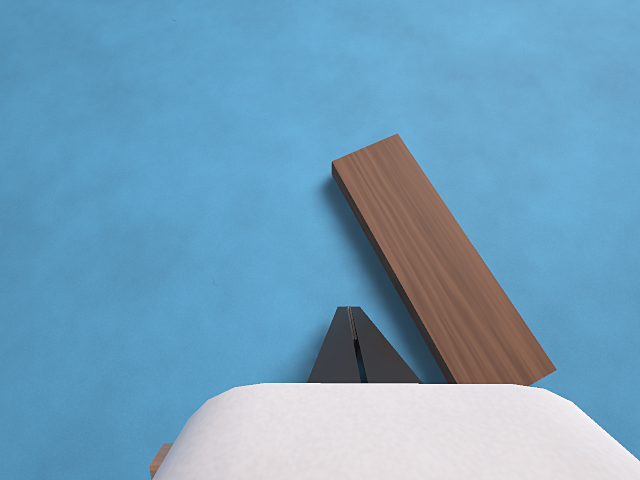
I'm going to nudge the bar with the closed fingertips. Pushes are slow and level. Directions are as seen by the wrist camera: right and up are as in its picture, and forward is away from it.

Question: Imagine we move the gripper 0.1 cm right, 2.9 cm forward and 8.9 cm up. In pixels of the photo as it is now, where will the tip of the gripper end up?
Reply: (344, 149)

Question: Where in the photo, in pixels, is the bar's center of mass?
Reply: (426, 256)

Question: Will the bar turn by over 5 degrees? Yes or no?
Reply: Yes
